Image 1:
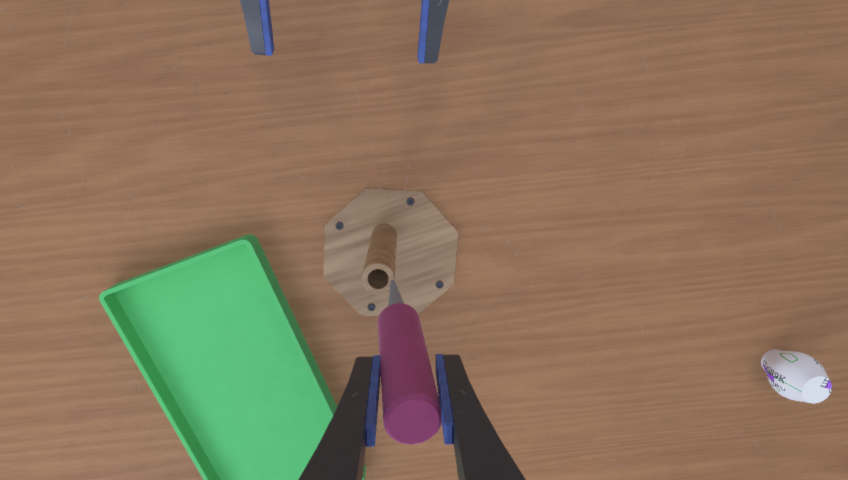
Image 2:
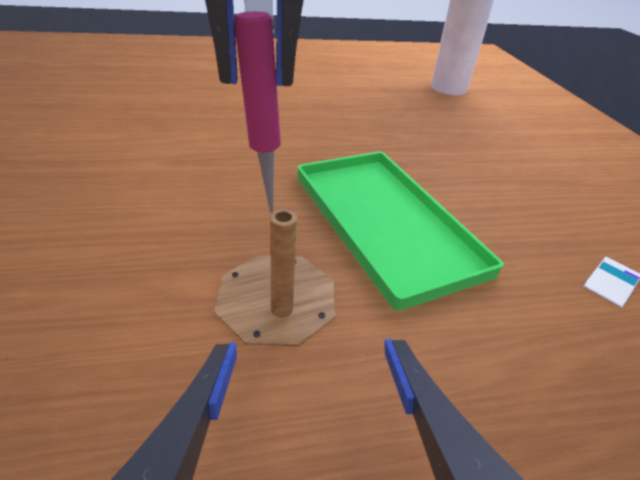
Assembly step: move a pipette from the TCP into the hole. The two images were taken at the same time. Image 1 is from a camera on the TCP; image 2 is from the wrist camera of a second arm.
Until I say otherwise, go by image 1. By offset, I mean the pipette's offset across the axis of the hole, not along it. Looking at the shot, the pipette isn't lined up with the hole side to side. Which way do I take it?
Left
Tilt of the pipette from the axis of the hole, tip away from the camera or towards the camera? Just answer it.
towards
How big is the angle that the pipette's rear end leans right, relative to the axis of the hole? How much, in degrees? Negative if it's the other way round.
5
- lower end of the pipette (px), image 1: x=392, y=281
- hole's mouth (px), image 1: x=378, y=279
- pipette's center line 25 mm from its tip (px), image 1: x=396, y=307
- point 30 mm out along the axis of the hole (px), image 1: x=374, y=307
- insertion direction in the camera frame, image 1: [-0.03, -0.25, 0.97]
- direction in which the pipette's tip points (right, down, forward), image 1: [-0.11, -0.29, 0.95]
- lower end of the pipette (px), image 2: x=271, y=211
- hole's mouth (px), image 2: x=283, y=216
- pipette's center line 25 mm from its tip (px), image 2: x=267, y=168
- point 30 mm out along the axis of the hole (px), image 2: x=284, y=165
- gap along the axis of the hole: 3.0 mm
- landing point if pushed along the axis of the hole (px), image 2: x=271, y=216
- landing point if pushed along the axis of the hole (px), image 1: x=392, y=279
